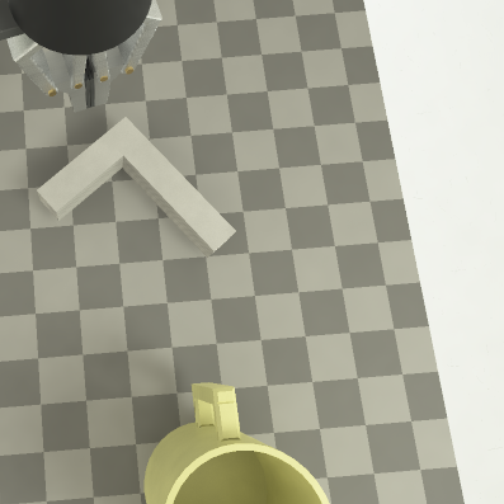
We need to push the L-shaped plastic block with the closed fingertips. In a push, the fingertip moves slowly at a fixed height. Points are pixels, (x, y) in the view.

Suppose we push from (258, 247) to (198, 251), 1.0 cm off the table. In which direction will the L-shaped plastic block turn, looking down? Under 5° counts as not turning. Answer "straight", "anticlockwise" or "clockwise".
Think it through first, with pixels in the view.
In the view, it goes mostly left.
The center of mass is at (136, 184).
The push's line passes below the center of mass.
Pushing left, below the center of mass, turns it clockwise.
Answer: clockwise
